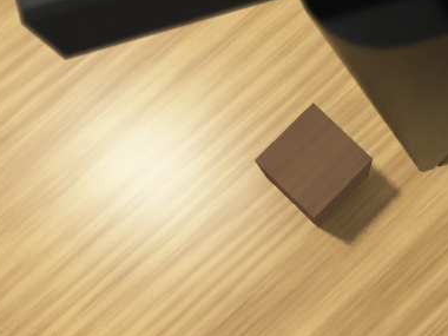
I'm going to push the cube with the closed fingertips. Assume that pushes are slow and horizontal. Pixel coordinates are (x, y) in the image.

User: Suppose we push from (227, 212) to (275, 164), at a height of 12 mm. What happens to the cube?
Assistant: It slides, and turns clockwise by about 30° (seen from above).
